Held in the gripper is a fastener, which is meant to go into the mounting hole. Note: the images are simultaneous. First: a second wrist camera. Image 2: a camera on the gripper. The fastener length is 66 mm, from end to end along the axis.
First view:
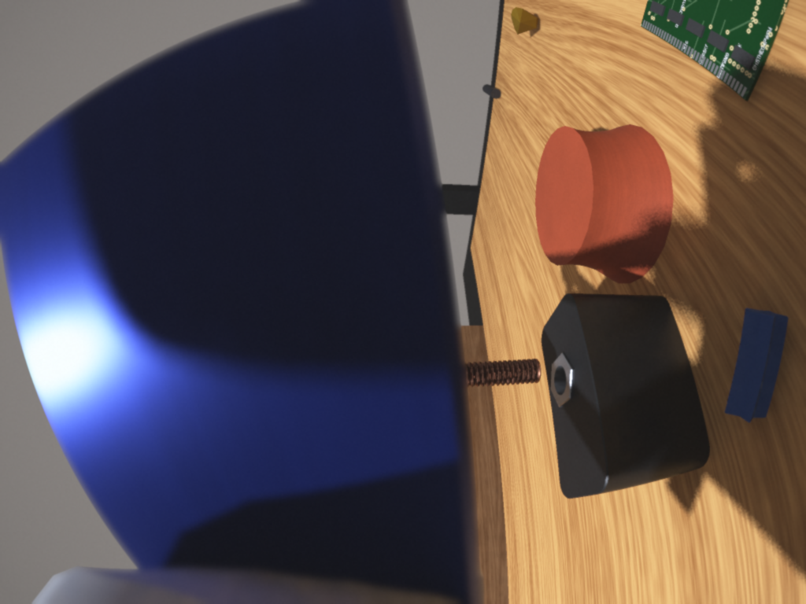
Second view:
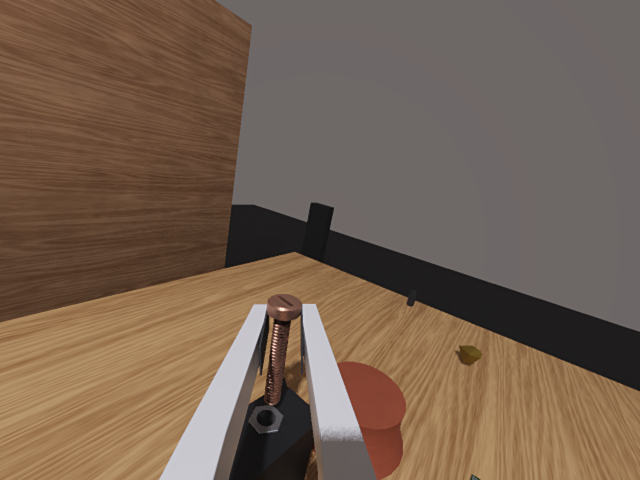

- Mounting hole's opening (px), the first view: (560, 380)
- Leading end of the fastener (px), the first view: (537, 370)
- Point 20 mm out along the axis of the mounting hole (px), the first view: (510, 382)
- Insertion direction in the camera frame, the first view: [1.00, 0.01, -0.01]
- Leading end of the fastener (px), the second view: (271, 399)
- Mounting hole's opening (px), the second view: (266, 417)
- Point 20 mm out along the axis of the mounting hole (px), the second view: (271, 390)
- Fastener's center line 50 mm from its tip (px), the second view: (281, 326)
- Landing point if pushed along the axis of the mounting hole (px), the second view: (270, 409)
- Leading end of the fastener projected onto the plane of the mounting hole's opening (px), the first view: (554, 370)
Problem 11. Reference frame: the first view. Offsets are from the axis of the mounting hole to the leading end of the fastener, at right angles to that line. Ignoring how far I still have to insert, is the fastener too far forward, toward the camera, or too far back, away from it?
It's too far back.
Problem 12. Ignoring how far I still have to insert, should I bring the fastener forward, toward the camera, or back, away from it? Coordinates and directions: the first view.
I should bring it forward.
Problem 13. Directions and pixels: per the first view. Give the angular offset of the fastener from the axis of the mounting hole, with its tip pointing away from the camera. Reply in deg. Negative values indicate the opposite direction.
-1
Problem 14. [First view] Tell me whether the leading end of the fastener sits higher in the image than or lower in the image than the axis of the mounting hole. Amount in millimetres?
Higher, 4 mm
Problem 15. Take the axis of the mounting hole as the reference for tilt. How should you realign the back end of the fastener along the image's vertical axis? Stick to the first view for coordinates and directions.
Tilt it up
